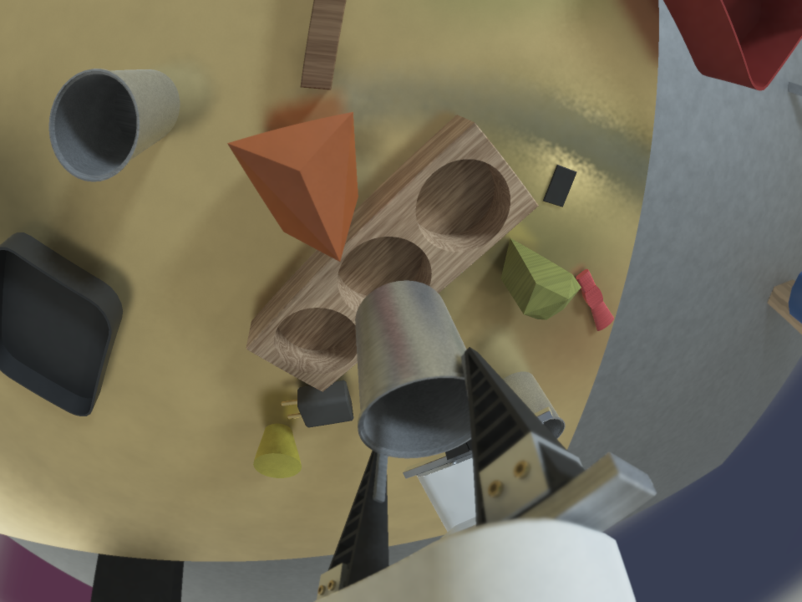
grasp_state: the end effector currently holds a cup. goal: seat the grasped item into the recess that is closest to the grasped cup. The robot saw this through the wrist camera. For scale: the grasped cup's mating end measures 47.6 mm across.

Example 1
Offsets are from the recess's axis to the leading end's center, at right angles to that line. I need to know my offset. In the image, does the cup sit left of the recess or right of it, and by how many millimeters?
Right of it, 2.5 mm

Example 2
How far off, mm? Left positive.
-2.5 mm

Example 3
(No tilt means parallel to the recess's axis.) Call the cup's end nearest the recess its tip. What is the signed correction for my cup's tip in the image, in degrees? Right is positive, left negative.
-2°

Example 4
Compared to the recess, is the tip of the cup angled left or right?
Right.

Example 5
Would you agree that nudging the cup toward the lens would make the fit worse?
Yes

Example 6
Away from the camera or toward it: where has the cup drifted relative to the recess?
Toward it

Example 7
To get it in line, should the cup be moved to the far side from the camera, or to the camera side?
To the far side from the camera, 5.9 mm.
